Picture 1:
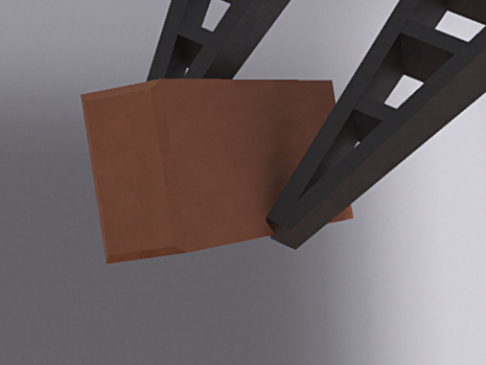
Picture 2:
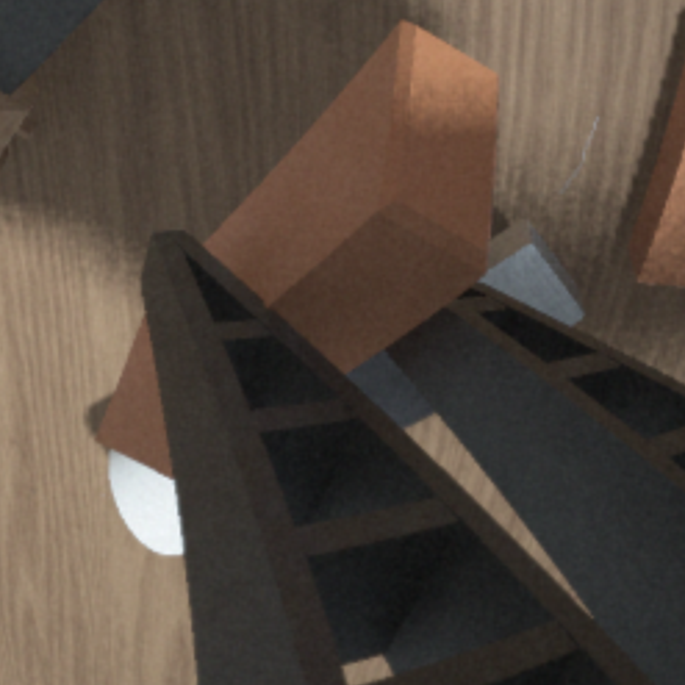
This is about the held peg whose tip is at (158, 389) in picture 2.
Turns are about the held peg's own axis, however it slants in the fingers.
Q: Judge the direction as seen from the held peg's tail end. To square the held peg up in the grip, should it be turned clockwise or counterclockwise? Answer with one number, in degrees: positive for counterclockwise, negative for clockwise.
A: +31
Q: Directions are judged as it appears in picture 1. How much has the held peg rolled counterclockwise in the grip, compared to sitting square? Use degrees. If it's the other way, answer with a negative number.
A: +31
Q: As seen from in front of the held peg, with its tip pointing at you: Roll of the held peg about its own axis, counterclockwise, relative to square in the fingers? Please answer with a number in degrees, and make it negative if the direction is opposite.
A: +31
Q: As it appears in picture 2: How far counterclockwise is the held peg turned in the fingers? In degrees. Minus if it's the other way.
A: -31
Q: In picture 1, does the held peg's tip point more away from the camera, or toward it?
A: Toward
